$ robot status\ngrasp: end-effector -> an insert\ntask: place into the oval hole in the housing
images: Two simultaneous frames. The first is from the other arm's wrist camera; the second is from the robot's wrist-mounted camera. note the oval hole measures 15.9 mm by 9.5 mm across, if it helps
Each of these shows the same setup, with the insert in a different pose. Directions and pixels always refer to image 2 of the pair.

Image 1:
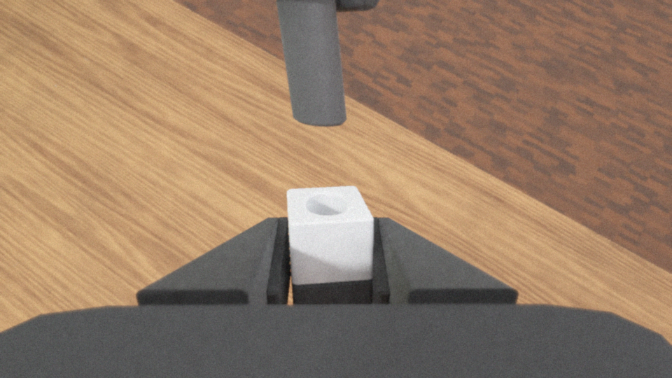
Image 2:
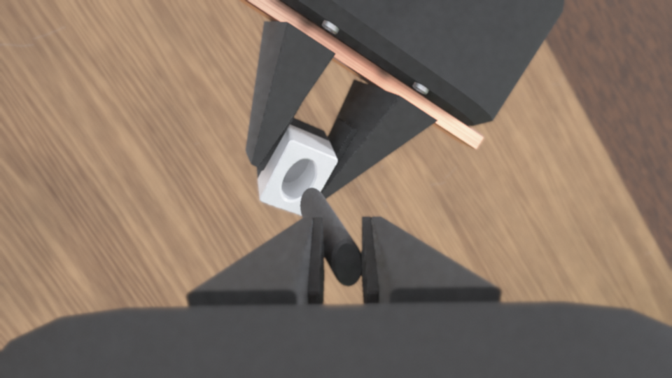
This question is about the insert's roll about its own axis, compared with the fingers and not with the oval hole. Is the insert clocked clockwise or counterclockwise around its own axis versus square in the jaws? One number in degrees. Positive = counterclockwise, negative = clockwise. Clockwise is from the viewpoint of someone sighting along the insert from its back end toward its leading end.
+9

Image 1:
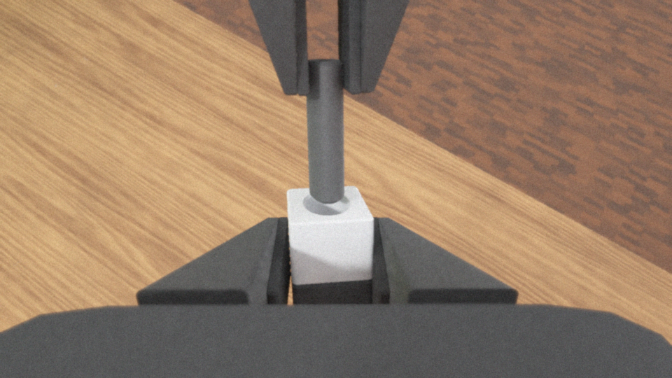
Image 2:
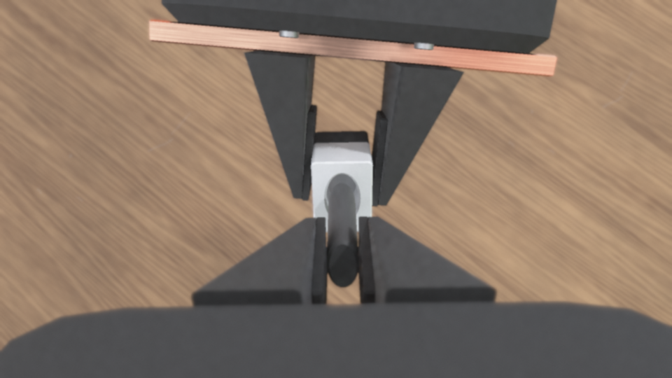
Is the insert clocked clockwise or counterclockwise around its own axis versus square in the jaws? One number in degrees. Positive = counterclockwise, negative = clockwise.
0

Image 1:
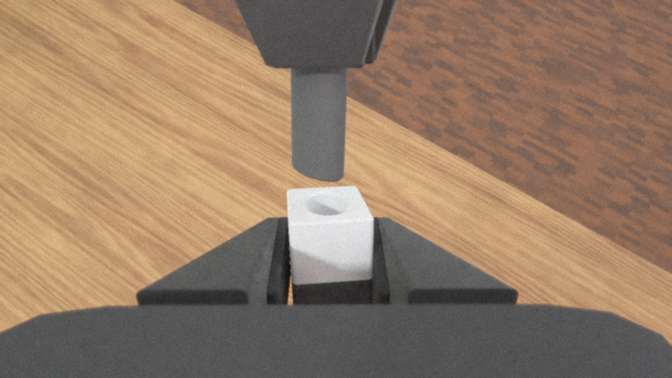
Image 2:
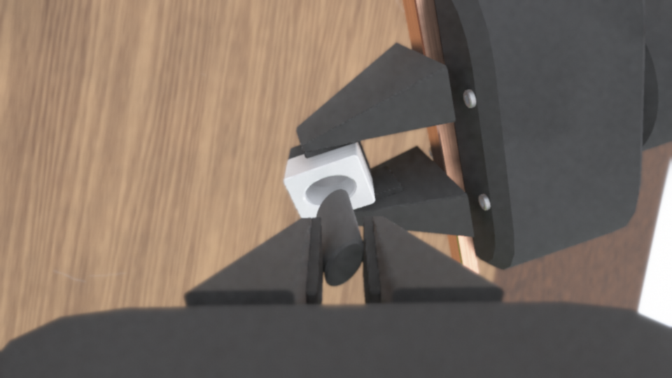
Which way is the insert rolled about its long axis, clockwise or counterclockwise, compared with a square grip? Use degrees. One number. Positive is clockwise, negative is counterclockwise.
+30
